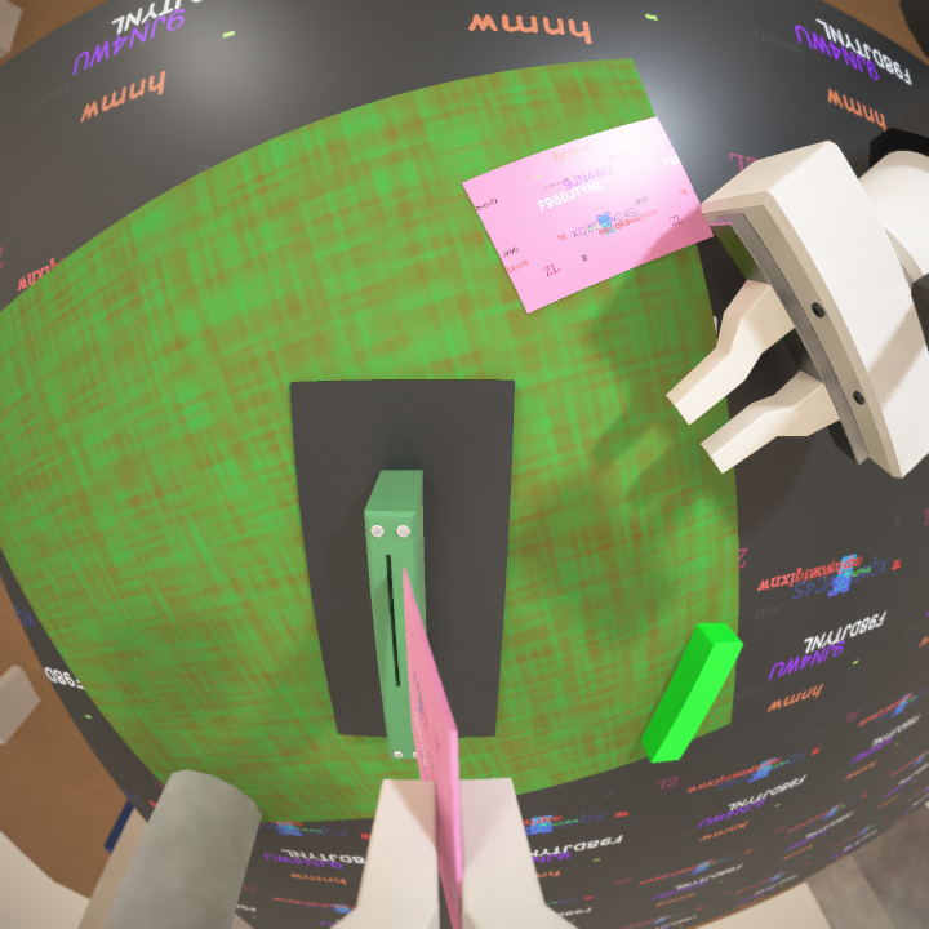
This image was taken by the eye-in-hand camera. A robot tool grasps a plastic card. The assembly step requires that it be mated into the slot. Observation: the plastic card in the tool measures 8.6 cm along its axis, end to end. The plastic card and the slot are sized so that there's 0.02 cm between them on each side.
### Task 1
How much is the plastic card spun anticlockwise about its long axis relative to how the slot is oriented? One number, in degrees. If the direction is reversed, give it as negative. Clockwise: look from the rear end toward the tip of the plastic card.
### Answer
0
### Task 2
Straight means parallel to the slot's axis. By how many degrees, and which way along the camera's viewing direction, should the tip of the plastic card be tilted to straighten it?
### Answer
17° toward the camera
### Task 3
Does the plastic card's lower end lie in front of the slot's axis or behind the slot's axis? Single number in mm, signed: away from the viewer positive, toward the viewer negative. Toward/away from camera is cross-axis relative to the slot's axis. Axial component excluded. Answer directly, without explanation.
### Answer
-2.3
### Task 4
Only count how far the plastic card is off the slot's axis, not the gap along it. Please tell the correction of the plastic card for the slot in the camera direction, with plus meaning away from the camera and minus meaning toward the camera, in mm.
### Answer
+2.3 mm
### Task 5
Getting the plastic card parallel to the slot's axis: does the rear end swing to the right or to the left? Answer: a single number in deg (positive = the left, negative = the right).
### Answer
6
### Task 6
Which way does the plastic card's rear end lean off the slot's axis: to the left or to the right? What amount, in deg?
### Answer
6° right
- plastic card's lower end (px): [408, 654]
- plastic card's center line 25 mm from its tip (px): [416, 693]
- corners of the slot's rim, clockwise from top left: [385, 558], [390, 558], [399, 686], [396, 685]
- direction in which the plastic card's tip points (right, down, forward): [-0.19, -0.01, 0.98]
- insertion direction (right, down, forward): [-0.04, -0.29, 0.96]
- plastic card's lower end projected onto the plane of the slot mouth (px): [411, 625]
